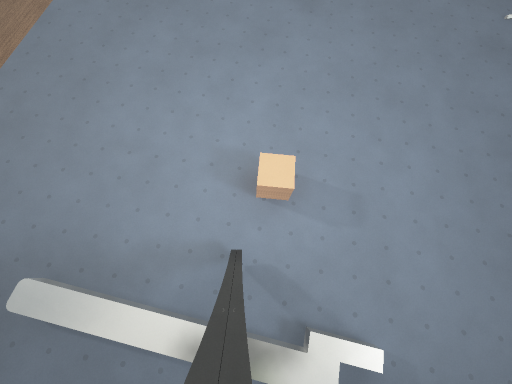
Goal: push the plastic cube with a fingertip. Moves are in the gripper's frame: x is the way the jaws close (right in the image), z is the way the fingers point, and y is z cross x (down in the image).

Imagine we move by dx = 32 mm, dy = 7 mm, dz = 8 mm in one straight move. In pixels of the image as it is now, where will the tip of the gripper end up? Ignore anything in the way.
(282, 256)

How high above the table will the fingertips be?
-4 mm

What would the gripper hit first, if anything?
The table

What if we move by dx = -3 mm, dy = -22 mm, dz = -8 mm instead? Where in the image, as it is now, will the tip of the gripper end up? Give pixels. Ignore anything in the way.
(231, 232)

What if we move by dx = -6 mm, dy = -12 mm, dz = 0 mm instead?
(226, 240)
